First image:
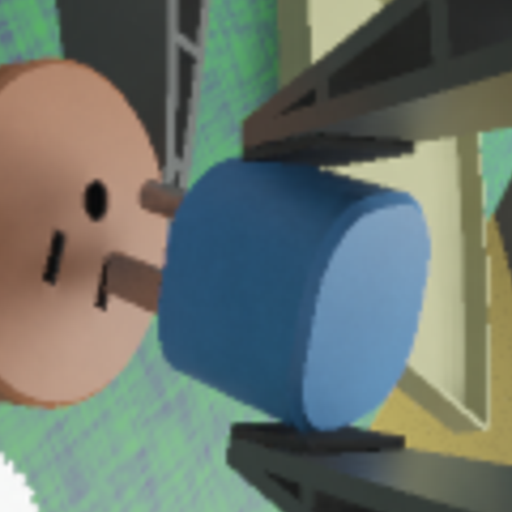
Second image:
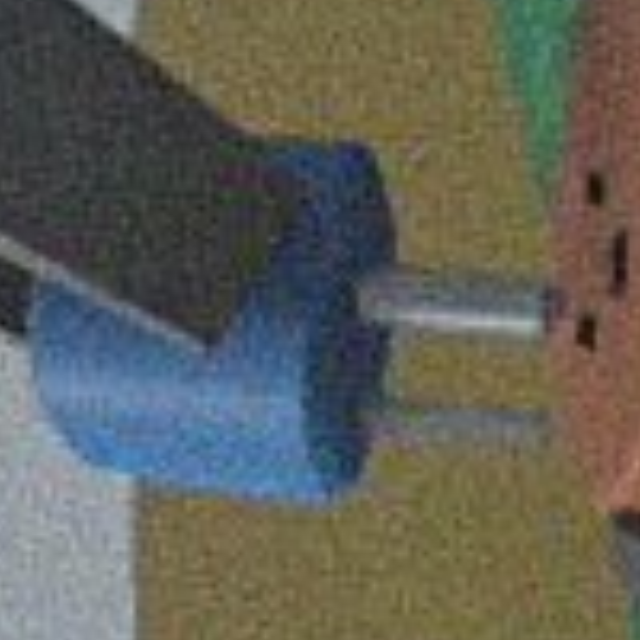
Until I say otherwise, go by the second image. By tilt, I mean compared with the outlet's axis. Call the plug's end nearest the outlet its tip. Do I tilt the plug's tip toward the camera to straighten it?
No.

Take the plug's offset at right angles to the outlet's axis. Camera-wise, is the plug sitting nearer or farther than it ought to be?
nearer

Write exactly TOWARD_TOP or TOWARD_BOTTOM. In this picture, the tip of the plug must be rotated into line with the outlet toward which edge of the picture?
TOWARD_TOP

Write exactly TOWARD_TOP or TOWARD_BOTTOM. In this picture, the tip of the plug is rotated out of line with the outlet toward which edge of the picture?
TOWARD_BOTTOM

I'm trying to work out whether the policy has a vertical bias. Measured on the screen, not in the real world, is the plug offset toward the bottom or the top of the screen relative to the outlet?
Bottom

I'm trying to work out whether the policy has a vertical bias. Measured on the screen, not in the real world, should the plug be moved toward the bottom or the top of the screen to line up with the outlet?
Top

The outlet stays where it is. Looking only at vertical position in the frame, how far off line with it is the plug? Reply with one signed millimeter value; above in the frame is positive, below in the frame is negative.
-6.7 mm
